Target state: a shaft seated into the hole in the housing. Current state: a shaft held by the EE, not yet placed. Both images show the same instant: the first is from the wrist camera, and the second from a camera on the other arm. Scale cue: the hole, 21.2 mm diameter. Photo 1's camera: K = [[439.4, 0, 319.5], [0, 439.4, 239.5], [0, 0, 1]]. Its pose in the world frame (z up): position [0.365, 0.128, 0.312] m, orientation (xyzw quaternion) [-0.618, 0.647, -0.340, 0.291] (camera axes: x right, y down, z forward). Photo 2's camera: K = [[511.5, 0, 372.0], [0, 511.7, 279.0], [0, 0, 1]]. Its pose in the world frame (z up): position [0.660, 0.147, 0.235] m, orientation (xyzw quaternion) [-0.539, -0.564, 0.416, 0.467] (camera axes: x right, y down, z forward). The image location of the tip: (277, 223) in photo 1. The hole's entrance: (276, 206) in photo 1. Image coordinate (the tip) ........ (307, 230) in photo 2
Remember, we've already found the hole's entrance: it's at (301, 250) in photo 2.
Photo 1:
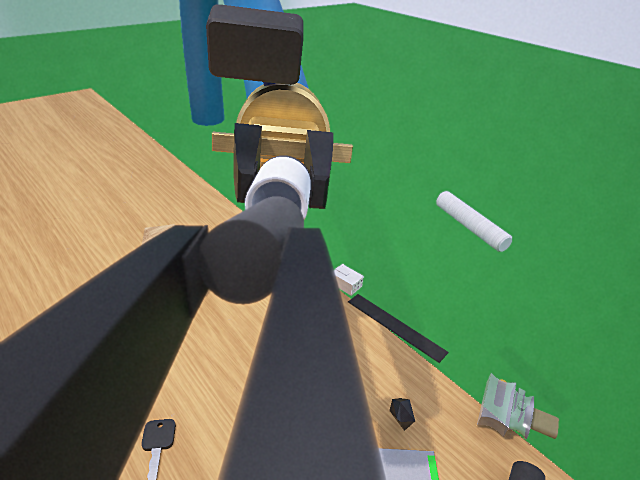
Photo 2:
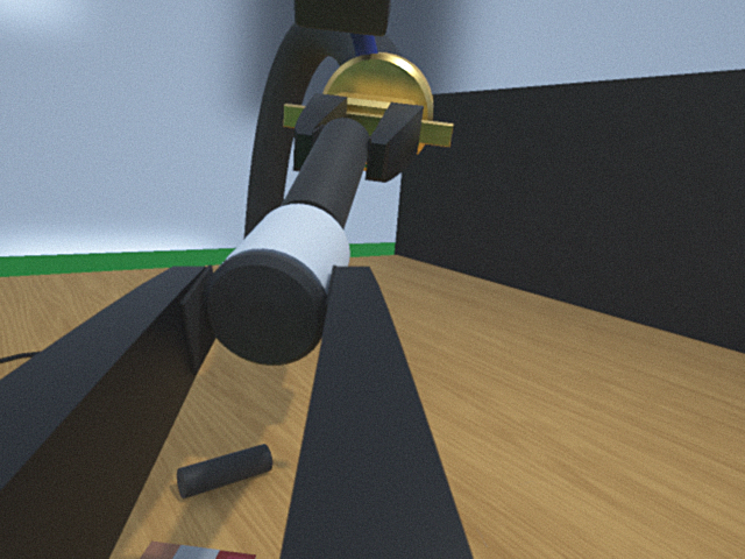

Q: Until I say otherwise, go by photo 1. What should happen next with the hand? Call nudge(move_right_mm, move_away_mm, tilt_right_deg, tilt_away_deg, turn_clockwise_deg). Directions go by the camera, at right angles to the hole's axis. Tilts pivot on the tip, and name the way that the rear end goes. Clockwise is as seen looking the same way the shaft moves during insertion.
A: nudge(-2.3, 0.2, 5, 13, 0)
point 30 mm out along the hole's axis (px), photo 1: (266, 235)
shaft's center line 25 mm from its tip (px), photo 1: (266, 234)
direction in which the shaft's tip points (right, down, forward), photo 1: [0.04, -0.18, 0.98]
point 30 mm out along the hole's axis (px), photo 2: (322, 217)
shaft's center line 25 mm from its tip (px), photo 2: (324, 190)
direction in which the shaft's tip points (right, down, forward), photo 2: [-0.14, 0.62, -0.78]
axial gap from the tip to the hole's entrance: 17.5 mm
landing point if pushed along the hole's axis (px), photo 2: (293, 251)
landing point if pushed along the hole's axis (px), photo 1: (281, 207)
